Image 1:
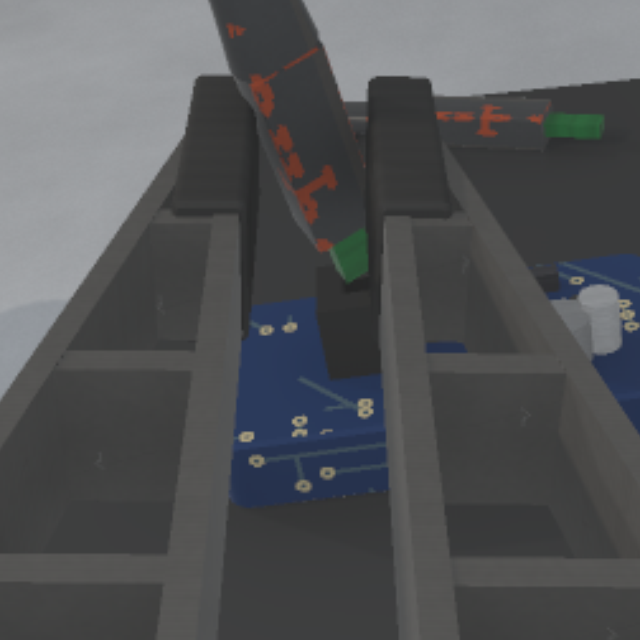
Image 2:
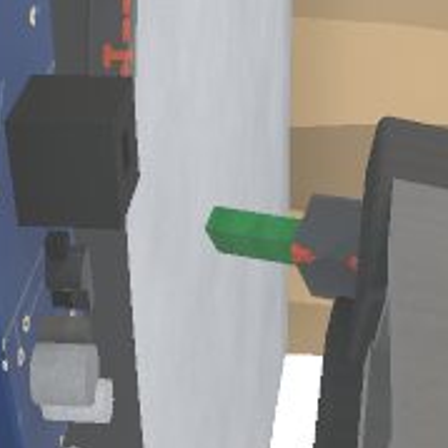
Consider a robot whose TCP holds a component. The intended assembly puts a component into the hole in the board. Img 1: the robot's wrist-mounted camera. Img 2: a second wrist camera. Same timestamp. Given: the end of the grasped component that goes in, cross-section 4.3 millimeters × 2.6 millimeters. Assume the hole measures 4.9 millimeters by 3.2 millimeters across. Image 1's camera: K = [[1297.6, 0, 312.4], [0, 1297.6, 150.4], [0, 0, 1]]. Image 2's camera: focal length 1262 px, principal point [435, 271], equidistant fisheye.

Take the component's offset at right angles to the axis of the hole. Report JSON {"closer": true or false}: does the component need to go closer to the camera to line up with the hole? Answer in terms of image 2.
{"closer": false}
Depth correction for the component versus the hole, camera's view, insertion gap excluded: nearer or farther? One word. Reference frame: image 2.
farther
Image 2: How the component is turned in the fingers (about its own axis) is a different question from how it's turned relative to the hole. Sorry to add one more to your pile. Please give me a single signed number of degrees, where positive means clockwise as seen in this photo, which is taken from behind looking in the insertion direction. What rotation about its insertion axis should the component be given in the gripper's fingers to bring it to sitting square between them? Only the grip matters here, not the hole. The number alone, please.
30
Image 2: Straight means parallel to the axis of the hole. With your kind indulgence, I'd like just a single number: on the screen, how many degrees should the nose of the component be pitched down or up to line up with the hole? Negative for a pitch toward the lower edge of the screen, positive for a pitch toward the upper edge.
-6°
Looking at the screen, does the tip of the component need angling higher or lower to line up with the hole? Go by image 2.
Lower
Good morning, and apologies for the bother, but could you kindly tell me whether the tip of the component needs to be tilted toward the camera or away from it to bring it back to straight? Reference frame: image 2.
Toward
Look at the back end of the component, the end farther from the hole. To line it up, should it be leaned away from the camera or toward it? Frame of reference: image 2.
Away
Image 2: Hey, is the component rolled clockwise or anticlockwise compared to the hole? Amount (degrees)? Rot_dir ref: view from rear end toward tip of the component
anticlockwise, 26°
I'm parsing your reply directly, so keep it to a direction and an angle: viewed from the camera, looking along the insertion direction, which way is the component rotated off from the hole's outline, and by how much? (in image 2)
counterclockwise 26°
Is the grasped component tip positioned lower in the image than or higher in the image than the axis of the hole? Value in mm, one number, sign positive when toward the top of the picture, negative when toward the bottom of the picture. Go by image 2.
-7.3
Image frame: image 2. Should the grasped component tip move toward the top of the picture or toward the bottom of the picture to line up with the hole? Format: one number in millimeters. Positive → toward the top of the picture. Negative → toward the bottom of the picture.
7.3
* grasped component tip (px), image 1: [357, 267]
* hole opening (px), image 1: [361, 283]
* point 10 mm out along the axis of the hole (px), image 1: [349, 219]
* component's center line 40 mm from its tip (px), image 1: [266, 32]
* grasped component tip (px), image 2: [215, 229]
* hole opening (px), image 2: [126, 152]
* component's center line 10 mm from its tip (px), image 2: [311, 245]
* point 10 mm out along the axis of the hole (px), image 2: [221, 155]
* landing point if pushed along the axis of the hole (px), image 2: [102, 225]
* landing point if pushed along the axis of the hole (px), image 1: [370, 340]
